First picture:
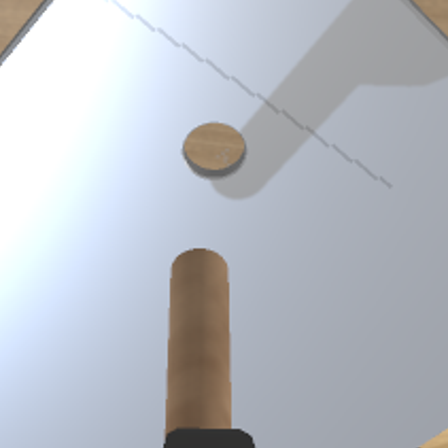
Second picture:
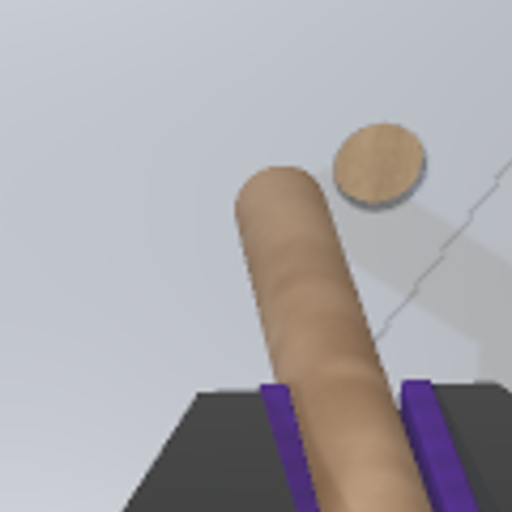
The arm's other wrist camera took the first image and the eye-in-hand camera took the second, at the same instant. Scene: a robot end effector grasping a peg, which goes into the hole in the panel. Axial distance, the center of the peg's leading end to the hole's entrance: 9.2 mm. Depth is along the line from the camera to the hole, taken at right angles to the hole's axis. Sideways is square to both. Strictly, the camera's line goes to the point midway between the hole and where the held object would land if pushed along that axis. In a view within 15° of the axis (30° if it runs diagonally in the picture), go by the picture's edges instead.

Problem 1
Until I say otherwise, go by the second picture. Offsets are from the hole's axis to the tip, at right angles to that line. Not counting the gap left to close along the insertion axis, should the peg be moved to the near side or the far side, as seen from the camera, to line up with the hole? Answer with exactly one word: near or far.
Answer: far

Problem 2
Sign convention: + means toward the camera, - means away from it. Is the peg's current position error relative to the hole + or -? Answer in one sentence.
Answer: The error is +.
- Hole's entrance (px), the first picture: (214, 151)
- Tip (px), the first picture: (199, 272)
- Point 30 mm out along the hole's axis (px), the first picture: (216, 354)
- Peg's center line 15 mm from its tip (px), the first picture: (198, 375)
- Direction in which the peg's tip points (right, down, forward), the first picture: [0.00, -0.75, 0.66]
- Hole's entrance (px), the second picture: (380, 168)
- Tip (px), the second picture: (280, 208)
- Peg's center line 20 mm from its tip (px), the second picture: (321, 348)
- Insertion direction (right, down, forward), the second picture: [-0.04, -0.51, 0.86]
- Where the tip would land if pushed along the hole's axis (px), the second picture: (264, 155)
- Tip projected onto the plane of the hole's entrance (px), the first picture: (199, 217)
